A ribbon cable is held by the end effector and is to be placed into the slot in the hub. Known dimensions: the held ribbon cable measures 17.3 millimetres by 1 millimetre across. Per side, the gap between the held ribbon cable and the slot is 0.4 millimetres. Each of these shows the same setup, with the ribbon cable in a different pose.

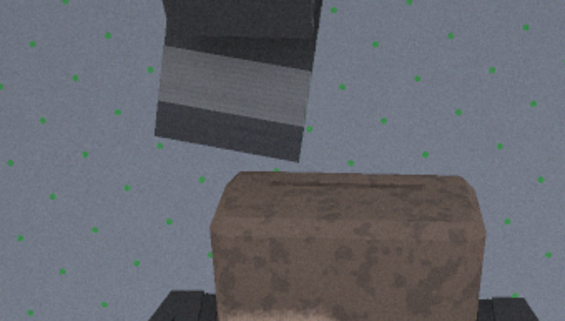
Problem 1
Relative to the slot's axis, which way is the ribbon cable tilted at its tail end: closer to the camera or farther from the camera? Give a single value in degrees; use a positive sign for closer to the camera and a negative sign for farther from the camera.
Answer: -18.0
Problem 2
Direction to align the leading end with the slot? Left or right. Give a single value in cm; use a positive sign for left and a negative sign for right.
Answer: -1.40
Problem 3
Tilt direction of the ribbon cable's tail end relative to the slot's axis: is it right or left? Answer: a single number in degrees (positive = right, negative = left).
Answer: 10.5

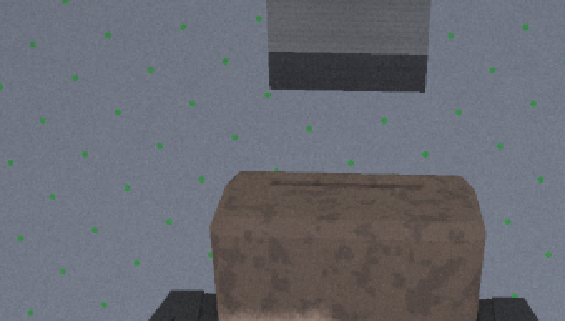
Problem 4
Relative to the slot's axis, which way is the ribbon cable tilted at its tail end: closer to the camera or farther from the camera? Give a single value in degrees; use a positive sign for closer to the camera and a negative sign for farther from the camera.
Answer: 0.0
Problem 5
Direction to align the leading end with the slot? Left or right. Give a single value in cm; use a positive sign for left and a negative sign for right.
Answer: 0.00
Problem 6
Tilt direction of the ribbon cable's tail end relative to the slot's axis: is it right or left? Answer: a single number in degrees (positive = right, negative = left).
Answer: 0.0

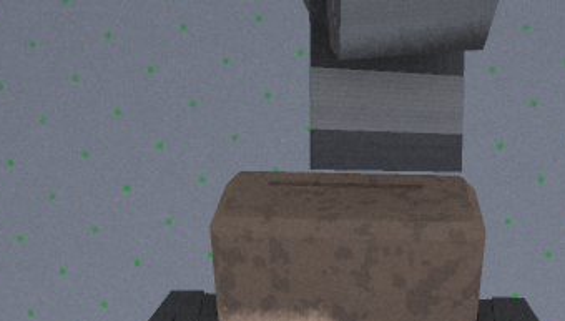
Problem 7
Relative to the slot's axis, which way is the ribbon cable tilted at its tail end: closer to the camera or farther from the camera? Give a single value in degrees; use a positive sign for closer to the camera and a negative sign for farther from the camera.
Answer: -21.8
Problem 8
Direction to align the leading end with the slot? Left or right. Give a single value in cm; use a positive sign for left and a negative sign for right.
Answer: 0.46
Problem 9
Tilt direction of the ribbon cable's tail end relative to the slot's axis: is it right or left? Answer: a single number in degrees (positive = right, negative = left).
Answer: -1.0
